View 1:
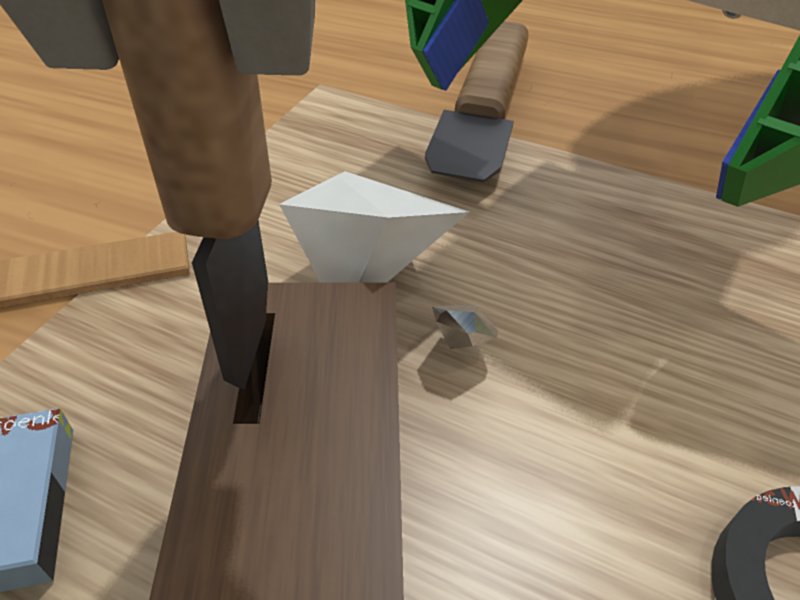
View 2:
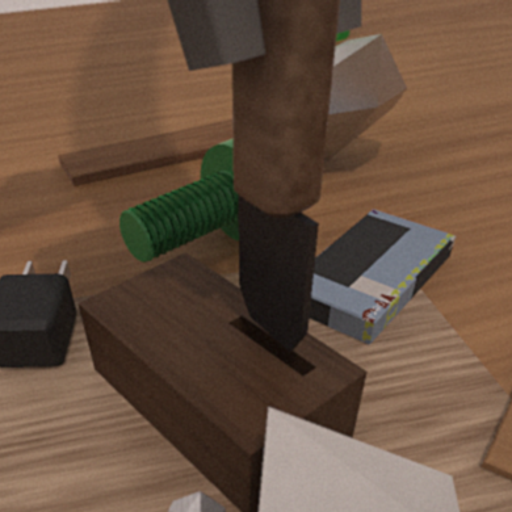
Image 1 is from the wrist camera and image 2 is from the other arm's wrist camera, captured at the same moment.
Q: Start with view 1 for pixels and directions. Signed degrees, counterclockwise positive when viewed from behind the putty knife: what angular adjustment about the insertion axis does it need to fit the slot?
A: +7

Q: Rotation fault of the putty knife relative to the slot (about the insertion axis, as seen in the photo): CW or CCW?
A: CW

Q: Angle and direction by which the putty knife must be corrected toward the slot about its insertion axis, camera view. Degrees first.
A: 7° counterclockwise
